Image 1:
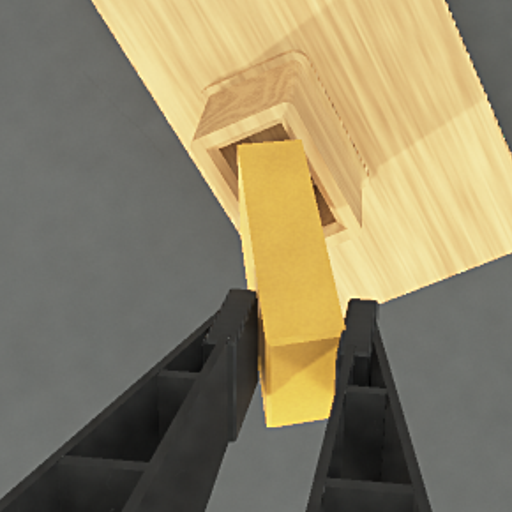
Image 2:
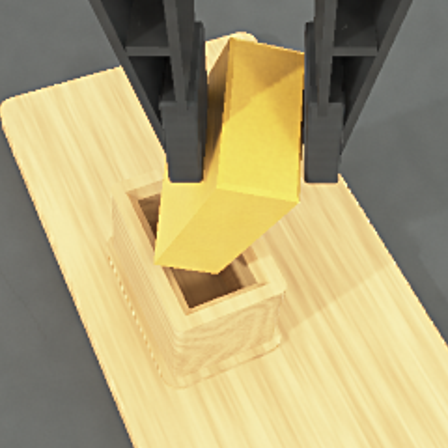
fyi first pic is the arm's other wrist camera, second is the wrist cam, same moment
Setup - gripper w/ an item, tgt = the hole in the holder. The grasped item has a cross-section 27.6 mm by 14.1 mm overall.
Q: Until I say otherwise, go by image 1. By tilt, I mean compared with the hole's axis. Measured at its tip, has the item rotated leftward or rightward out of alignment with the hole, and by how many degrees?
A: Leftward, 13.9°

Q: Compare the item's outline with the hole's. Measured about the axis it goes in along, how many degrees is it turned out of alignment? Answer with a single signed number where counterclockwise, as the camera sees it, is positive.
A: -27.2 degrees

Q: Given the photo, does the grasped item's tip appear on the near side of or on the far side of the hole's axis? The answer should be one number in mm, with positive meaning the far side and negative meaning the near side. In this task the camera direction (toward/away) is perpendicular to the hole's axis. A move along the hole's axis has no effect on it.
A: -3.7

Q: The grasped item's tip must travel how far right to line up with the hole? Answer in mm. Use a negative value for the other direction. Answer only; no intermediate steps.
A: 2.3

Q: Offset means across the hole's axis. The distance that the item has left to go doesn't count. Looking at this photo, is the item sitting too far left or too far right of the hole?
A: It's sitting too far left.

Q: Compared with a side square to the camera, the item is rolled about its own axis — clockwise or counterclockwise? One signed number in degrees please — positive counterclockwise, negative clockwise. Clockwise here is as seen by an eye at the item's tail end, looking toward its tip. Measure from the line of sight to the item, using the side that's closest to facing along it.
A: -7.0

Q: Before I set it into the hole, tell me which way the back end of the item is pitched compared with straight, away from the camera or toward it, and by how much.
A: Away from the camera by 12.1°

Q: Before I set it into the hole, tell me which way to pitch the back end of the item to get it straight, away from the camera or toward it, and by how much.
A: Toward the camera by 12.1°
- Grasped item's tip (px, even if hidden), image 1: [269, 184]
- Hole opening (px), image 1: [278, 190]
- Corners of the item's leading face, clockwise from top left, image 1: [240, 144], [297, 140], [295, 221], [243, 226]
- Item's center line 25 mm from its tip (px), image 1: [284, 266]
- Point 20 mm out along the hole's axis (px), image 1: [271, 236]
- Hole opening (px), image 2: [196, 236]
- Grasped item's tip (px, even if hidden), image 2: [190, 209]
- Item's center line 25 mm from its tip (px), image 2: [220, 172]
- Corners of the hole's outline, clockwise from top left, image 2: [137, 195], [202, 173], [258, 278], [189, 305]
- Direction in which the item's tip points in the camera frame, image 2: [-0.30, 0.30, 0.91]
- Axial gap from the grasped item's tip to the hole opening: 4.5 mm
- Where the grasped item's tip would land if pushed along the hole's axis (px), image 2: [190, 220]
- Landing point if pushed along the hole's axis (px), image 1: [271, 175]
